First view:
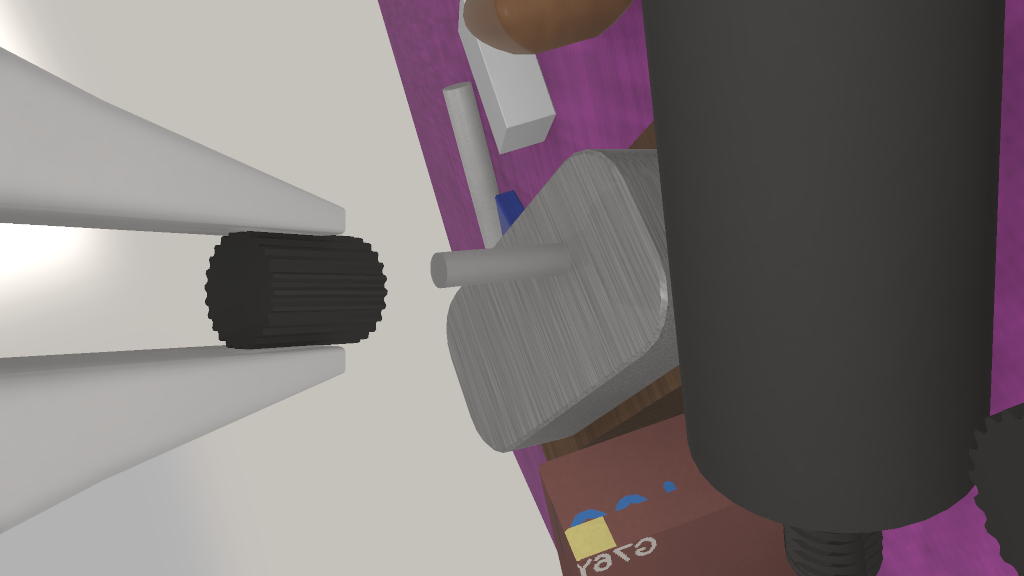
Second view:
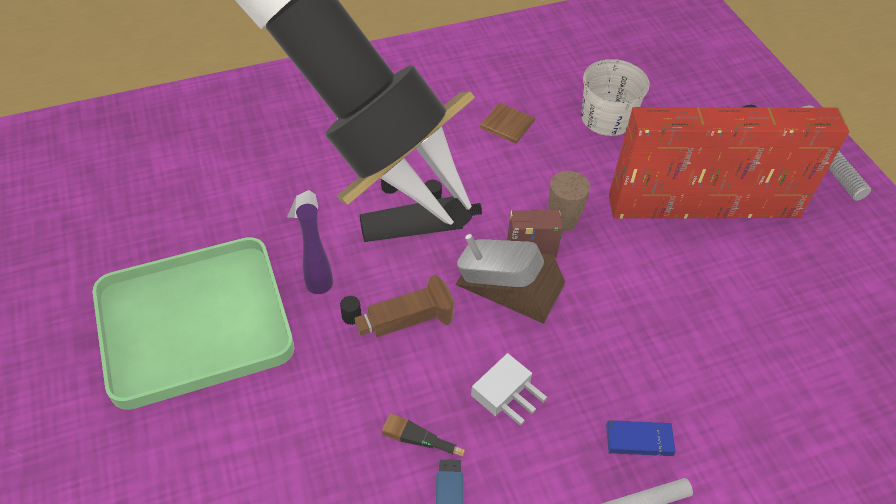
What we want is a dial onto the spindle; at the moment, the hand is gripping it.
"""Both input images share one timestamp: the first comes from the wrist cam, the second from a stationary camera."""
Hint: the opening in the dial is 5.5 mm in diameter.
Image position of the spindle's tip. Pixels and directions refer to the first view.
x=438, y=270
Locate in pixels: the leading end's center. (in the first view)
x=350, y=289
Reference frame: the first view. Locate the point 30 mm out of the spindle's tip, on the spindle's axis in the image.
x=223, y=290
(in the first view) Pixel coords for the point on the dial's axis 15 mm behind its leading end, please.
x=254, y=289
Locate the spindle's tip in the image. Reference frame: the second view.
x=468, y=236
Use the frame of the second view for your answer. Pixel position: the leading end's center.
x=464, y=222
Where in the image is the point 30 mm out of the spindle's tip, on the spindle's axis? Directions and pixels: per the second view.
x=452, y=205
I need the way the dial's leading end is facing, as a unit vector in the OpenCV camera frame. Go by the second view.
[0.59, 0.74, 0.31]
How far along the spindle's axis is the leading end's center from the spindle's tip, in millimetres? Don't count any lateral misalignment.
13.1 mm
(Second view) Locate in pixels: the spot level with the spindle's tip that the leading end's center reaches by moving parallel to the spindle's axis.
x=470, y=235
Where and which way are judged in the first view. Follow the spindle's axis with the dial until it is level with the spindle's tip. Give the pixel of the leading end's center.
x=436, y=281
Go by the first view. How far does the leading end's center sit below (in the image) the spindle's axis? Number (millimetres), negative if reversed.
1.5
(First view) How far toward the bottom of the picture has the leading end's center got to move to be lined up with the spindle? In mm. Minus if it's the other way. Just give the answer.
-1.5
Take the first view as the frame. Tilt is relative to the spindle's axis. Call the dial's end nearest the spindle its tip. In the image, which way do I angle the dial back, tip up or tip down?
Tip up
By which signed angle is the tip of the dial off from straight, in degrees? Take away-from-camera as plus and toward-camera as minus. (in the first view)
+19.2°
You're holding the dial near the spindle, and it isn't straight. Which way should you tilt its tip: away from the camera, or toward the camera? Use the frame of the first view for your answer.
toward
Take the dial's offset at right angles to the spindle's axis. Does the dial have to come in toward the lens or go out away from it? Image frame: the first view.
in
